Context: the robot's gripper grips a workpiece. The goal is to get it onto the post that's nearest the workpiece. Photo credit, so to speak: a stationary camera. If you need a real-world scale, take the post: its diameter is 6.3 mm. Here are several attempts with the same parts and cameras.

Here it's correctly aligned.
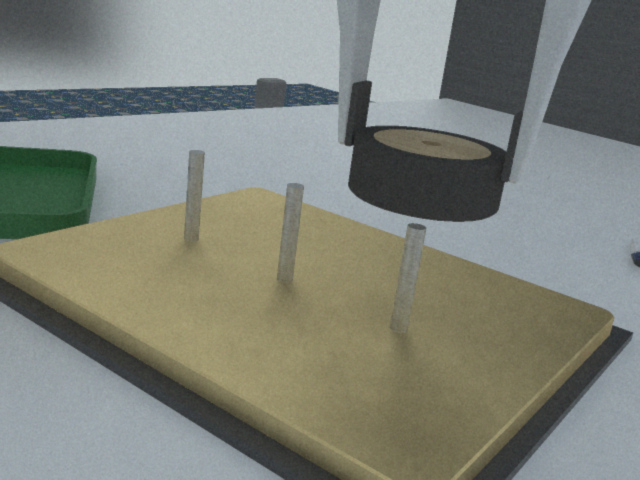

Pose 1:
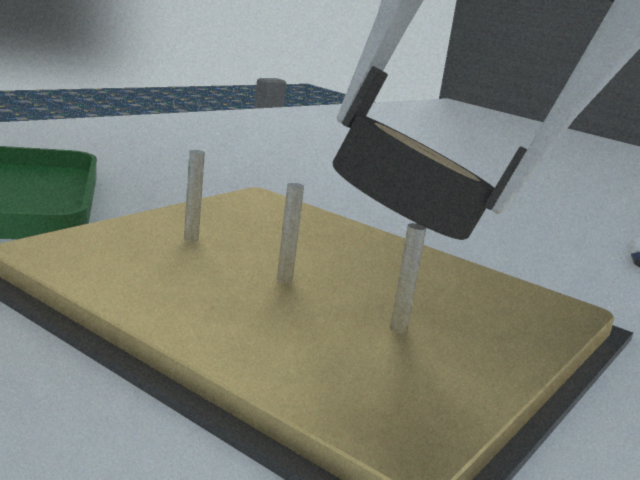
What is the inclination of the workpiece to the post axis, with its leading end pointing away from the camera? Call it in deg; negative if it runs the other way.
-8.0
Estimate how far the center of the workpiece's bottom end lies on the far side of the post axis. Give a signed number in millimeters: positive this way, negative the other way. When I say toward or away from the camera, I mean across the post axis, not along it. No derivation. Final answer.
-7
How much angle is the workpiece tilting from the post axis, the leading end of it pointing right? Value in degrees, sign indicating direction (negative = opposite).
-19.6

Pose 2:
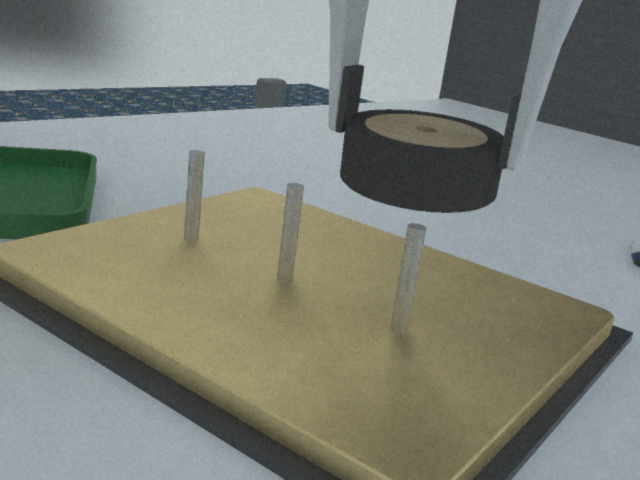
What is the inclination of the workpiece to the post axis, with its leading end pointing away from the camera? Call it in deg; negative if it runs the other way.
3.2
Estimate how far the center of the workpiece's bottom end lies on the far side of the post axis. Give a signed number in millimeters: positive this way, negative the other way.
-7
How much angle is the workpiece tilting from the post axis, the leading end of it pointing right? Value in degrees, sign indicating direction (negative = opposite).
0.8

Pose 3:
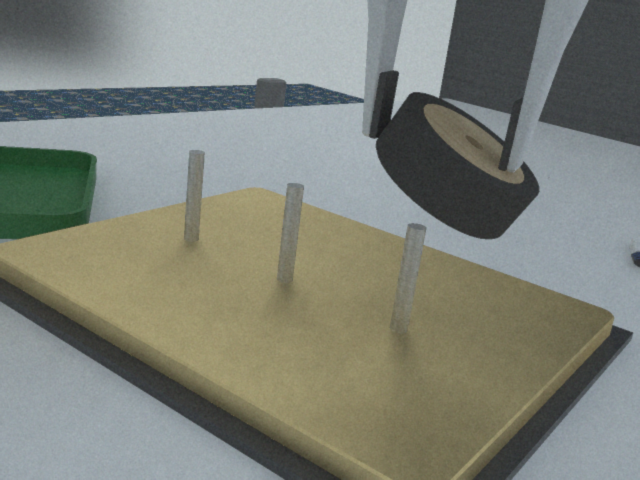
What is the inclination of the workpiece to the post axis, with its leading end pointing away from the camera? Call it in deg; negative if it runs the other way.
7.7
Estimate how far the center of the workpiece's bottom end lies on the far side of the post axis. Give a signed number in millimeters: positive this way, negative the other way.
-6
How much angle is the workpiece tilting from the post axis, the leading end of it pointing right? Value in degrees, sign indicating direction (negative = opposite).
-26.3

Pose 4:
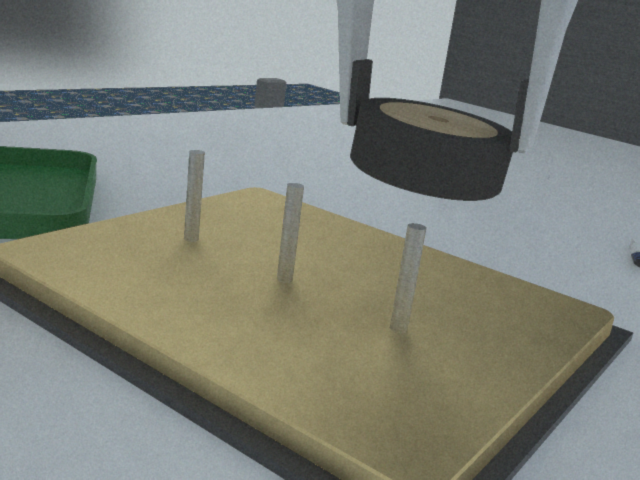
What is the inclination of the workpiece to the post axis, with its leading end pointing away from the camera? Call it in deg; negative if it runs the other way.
1.4
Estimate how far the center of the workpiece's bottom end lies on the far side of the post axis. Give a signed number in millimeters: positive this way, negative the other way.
-2
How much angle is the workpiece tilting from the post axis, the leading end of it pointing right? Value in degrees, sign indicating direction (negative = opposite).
-4.0
